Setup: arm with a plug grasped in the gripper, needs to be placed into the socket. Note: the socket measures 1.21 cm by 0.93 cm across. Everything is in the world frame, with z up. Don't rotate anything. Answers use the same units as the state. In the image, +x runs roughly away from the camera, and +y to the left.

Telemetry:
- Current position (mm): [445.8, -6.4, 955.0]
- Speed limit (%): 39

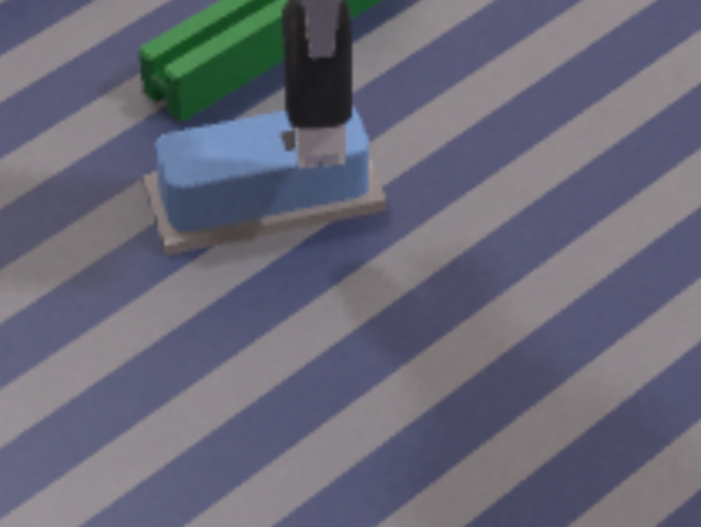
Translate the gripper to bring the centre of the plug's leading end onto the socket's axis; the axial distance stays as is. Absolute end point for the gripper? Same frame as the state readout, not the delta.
[462.3, -0.4, 955.0]
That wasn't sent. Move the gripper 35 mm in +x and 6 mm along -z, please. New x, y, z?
[480.8, -6.4, 949.0]
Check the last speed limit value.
39%
